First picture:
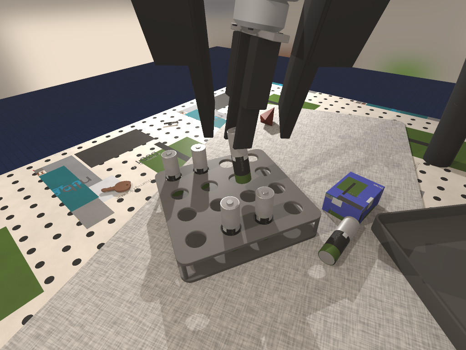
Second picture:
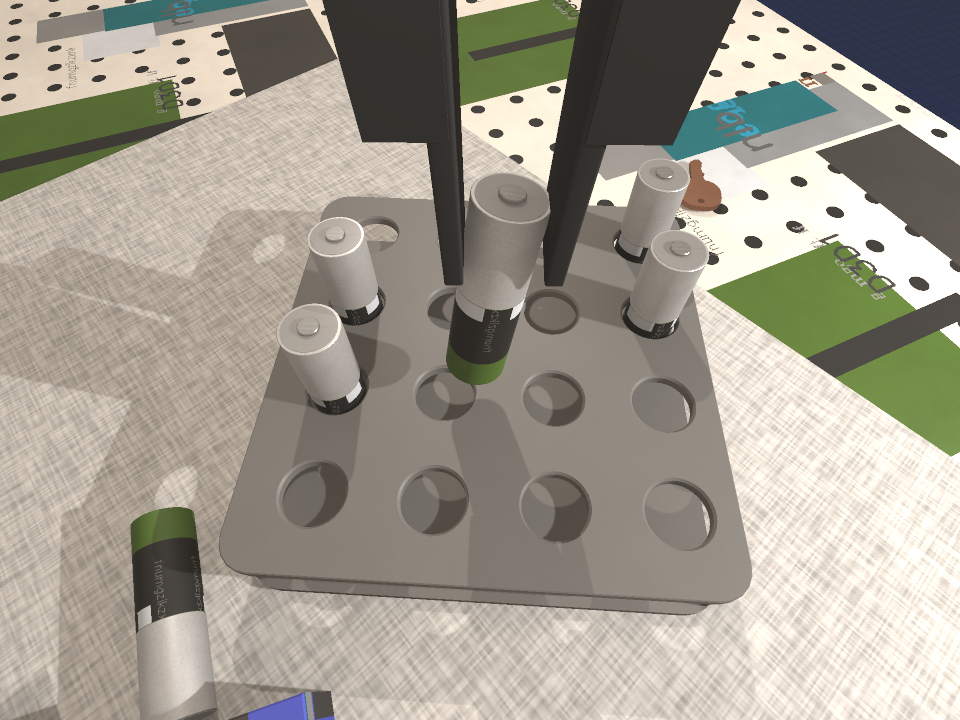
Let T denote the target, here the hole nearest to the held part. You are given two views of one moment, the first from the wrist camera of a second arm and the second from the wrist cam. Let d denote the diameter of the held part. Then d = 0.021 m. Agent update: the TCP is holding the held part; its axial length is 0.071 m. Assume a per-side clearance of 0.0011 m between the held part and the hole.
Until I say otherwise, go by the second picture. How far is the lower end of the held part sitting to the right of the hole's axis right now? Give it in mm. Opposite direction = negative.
12.2

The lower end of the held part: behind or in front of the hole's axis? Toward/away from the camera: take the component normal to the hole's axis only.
behind

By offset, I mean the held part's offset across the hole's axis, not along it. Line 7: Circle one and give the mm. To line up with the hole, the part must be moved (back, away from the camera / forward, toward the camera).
Forward, toward the camera, 1.0 mm

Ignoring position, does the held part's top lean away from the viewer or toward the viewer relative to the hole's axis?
away

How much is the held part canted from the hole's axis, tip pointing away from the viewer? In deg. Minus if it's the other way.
-4

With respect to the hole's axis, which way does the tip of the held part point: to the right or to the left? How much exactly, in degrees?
left, 8°
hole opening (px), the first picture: (249, 195)
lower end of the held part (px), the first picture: (243, 179)
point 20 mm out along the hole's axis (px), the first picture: (249, 184)
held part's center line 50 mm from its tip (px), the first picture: (238, 145)
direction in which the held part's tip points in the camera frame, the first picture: [0.15, 0.84, 0.51]
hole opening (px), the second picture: (444, 392)
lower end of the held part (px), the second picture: (475, 361)
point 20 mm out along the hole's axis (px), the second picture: (441, 365)
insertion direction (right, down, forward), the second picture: [0.00, 0.53, 0.85]
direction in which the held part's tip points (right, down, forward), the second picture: [-0.14, 0.59, 0.79]
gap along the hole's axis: 19.4 mm
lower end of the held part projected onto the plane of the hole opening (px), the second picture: (475, 387)
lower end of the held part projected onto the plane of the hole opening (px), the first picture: (243, 191)

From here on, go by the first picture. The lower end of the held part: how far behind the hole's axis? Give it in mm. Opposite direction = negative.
9.8

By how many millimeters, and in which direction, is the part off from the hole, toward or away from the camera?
9.8 mm away from the camera
